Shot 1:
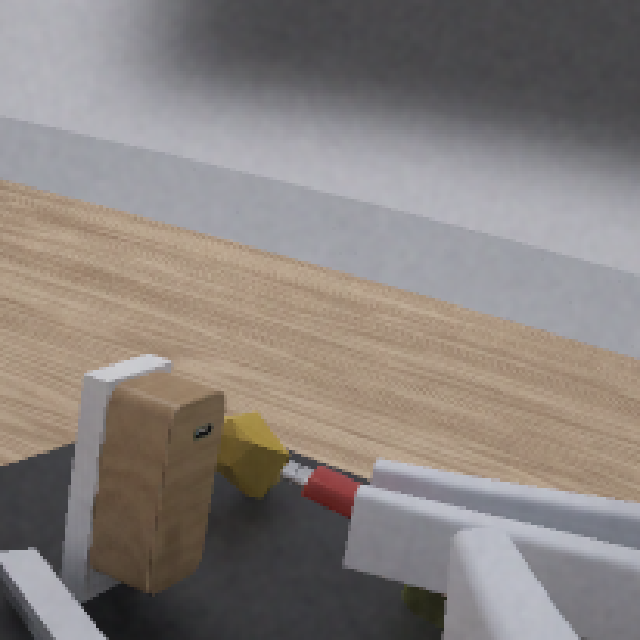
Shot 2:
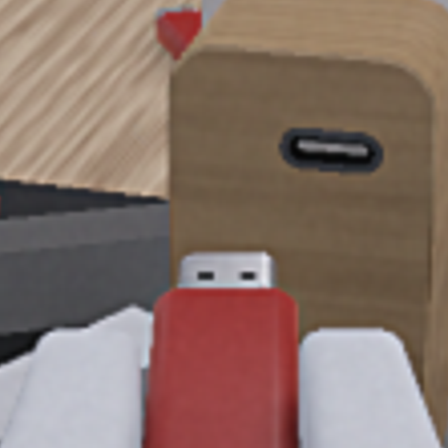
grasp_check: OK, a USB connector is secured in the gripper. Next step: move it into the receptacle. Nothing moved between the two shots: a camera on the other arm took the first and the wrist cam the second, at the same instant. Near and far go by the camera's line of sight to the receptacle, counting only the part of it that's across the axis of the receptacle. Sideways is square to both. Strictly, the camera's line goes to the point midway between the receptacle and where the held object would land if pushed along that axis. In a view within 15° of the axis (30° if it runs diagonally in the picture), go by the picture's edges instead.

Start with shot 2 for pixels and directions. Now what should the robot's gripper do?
Tilt the USB connector's back end 16 degrees to the left and 4 degrees toward the viewer, pivoting on its leading end. Move the USB connector 3.3 mm to the right and 1.8 mm toward the viewer. Then guide it straight in.
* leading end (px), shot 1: (284, 468)
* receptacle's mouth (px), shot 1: (203, 431)
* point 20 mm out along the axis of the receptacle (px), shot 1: (269, 455)
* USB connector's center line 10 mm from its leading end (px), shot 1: (321, 485)
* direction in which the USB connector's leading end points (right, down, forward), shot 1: [-0.89, -0.41, 0.23]
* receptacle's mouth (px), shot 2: (331, 150)
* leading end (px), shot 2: (228, 264)
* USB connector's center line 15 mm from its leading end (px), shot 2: (224, 374)
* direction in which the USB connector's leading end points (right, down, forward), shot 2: [0.02, -0.52, 0.85]
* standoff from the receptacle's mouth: 26.8 mm
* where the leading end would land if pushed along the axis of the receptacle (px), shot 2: (292, 149)
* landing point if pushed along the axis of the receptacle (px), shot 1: (195, 435)
